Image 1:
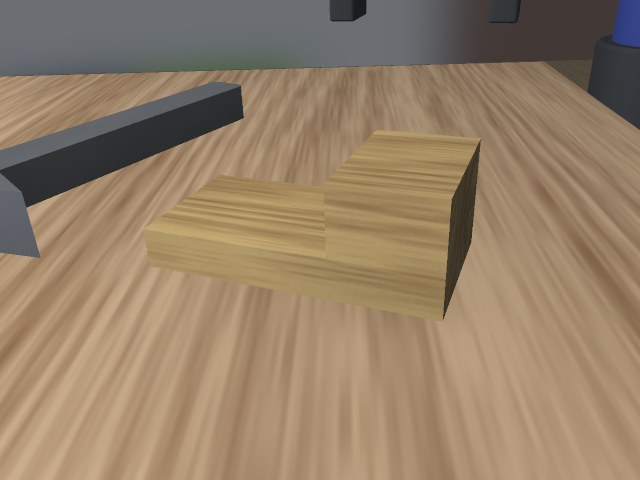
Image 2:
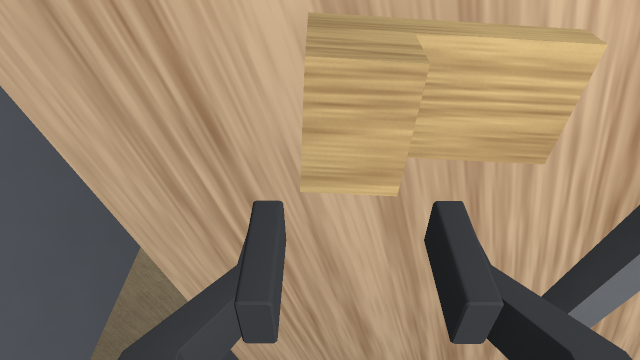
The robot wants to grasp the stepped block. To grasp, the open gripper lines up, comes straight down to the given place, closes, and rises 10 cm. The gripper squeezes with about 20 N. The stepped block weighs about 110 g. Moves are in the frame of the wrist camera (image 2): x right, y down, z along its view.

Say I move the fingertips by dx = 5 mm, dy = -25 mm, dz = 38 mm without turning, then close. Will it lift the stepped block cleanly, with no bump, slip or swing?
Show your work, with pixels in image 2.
Open fingertips: [306, 145] and [413, 145]
Their height above the table: 47 mm
Way in: clear.
Between the pads: nothing. They close 2 mm short of it.
Answer: No.

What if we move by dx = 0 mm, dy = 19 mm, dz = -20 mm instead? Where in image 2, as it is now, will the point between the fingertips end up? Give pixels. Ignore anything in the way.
[364, 311]

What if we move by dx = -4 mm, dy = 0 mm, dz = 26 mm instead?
[338, 213]

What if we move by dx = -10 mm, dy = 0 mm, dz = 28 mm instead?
[319, 213]

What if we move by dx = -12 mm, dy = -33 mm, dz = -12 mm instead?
[313, 92]
